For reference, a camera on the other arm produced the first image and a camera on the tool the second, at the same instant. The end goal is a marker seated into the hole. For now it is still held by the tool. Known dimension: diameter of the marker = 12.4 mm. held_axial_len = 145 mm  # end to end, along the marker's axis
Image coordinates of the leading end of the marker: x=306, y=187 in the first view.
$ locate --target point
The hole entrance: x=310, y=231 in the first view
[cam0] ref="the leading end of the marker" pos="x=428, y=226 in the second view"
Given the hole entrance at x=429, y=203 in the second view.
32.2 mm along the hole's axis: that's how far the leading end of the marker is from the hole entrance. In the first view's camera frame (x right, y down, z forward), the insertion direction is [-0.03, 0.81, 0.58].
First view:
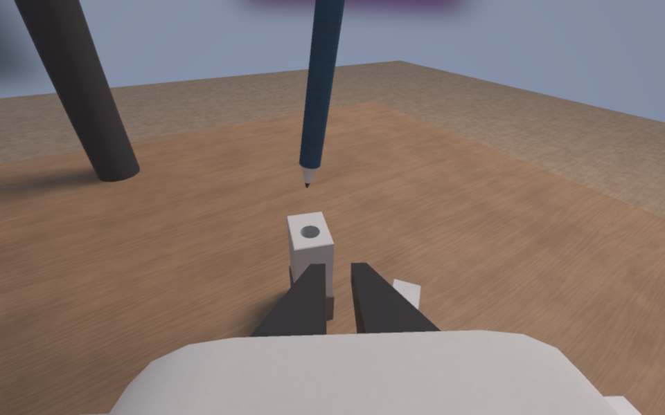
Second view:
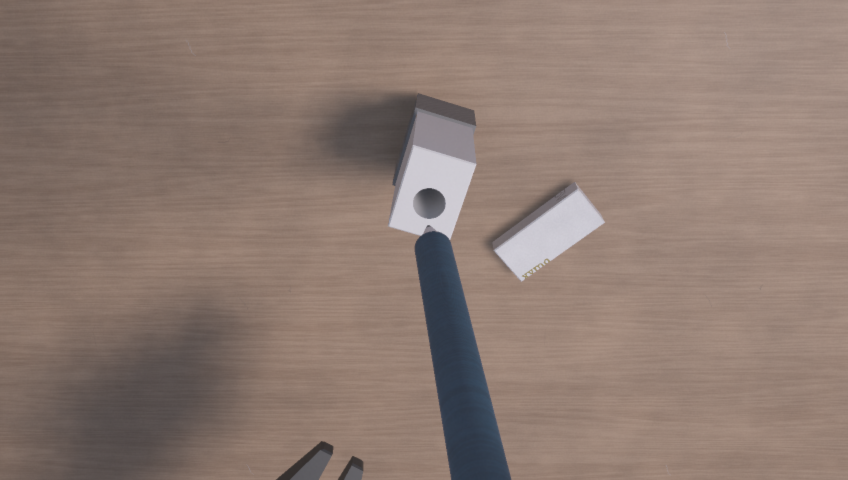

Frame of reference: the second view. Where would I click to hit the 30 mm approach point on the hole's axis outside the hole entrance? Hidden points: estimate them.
x=427, y=233
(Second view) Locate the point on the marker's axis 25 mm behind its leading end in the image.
x=435, y=260
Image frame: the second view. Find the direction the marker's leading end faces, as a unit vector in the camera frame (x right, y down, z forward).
[-0.09, -0.46, 0.89]
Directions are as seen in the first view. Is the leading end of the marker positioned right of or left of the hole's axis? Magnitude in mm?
1.3 mm left
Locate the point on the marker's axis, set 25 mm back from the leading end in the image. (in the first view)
x=311, y=149
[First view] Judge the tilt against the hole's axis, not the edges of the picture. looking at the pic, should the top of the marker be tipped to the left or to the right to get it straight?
left
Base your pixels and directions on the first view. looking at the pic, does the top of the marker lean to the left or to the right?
right
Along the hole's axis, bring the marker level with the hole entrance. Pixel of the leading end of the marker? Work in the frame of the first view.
x=308, y=228
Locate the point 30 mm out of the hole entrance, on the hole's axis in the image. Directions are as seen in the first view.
x=309, y=193
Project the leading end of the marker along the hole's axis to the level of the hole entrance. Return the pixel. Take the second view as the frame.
x=430, y=194
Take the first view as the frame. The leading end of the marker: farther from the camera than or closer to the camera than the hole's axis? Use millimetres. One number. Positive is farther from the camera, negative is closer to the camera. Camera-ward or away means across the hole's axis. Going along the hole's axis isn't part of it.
3.6
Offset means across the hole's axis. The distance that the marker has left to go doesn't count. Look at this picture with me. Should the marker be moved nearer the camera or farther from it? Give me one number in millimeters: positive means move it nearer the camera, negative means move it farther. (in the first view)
+3.6 mm
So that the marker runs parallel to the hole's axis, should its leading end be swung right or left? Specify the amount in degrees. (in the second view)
7° right
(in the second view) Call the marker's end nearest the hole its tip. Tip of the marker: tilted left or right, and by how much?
Left by 7°
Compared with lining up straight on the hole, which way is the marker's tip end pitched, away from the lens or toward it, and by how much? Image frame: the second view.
Toward the lens, 3°
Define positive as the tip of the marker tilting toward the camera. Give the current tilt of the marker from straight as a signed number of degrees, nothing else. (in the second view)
3
